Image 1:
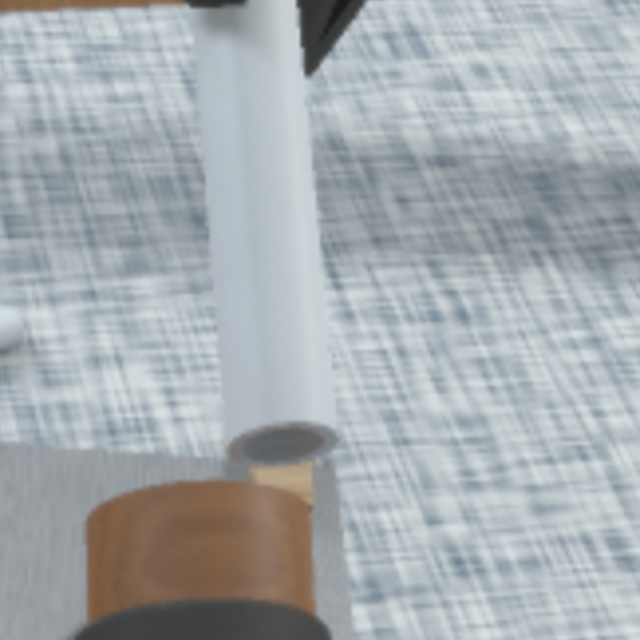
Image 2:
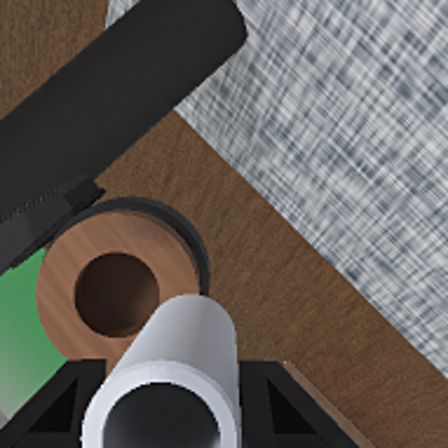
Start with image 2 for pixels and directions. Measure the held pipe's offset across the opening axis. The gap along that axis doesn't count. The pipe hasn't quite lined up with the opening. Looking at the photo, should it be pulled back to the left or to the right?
It should be pulled back to the left.
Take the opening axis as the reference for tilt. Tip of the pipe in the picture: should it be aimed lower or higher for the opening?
higher
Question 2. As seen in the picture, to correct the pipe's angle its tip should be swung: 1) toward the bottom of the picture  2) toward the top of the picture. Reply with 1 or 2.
2
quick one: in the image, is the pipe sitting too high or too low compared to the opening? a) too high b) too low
b
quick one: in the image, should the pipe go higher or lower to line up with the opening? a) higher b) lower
a
